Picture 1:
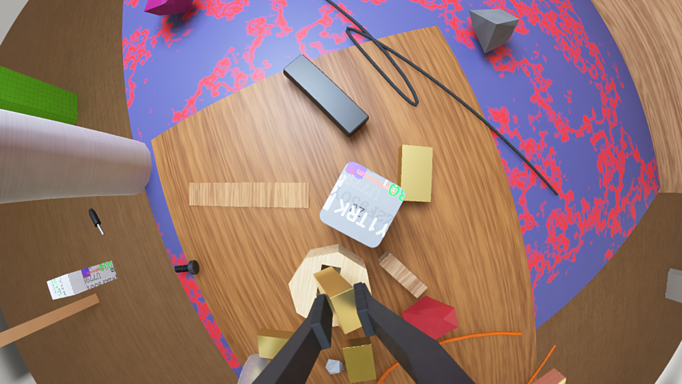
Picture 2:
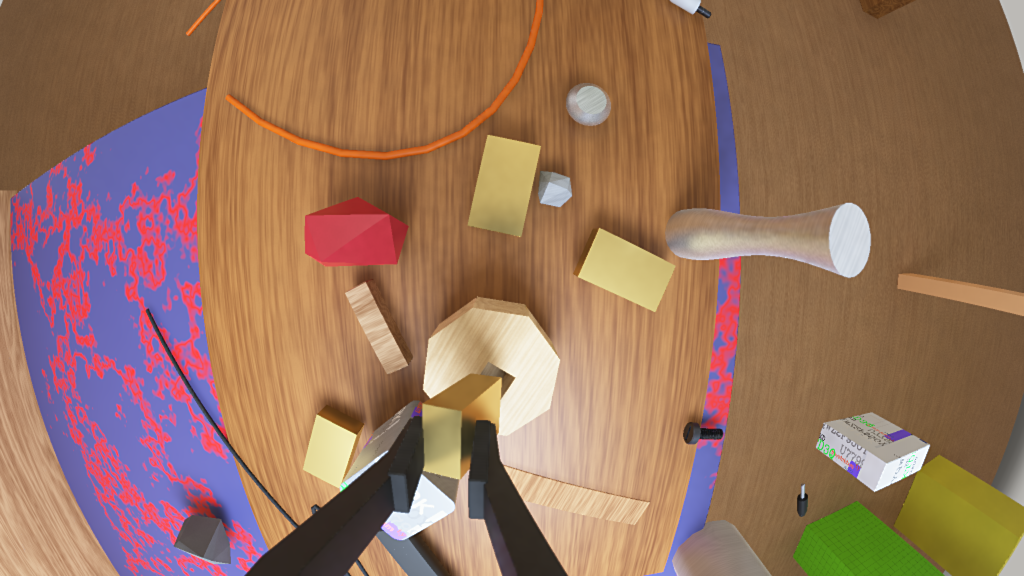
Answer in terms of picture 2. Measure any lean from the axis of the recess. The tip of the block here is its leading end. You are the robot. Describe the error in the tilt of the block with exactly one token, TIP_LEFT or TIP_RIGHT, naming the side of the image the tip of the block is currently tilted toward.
TIP_RIGHT
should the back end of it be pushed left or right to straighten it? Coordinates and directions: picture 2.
right
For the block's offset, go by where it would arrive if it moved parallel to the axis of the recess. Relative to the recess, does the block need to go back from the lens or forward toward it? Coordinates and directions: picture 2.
Forward toward the lens, 1.1 mm.
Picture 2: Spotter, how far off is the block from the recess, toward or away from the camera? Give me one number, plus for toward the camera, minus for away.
-1.1 mm
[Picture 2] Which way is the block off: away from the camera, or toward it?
away
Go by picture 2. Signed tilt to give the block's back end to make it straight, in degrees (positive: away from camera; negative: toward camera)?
+4°
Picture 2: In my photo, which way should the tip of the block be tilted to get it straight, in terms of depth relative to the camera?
Toward the camera
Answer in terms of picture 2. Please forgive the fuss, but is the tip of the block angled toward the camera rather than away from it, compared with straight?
No
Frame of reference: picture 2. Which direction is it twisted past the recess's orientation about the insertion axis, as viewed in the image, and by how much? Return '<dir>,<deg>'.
counterclockwise,30
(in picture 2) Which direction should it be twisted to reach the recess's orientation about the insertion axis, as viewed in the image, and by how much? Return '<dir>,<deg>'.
clockwise,30
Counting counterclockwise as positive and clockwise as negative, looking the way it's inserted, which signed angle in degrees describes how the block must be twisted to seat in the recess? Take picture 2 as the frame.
-30°
